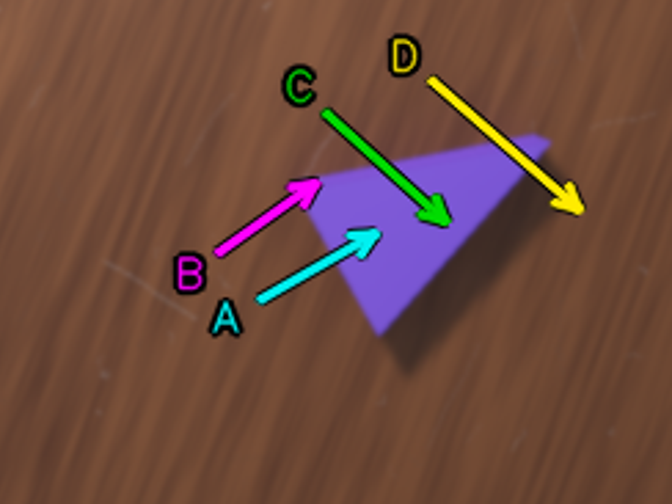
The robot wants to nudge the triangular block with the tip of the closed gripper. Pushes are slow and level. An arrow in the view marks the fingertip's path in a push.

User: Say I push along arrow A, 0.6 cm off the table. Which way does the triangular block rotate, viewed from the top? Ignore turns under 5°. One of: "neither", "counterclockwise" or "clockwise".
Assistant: neither
